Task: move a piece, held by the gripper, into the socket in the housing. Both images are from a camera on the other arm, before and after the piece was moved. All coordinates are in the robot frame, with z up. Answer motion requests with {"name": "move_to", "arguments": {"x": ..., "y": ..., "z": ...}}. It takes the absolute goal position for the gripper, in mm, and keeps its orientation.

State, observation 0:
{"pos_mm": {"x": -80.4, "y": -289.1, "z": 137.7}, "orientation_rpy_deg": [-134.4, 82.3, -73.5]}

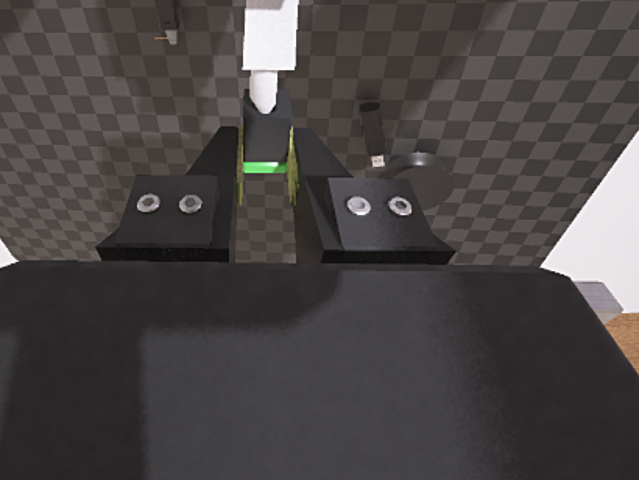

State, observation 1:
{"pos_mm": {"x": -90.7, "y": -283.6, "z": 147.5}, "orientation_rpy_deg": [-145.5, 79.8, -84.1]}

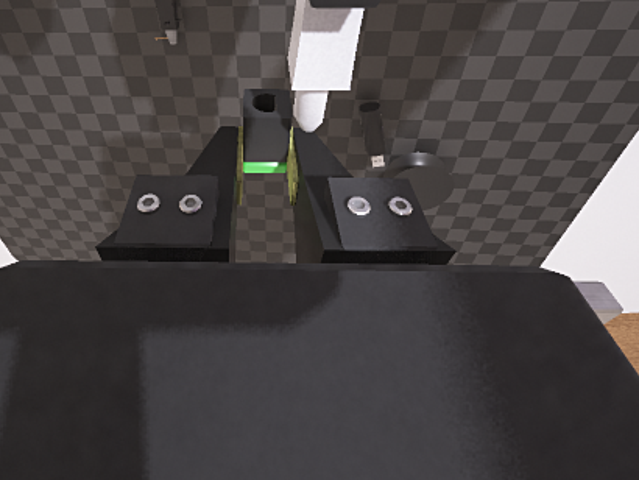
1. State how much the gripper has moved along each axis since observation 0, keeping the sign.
{"x": -10.3, "y": 5.5, "z": 9.8}
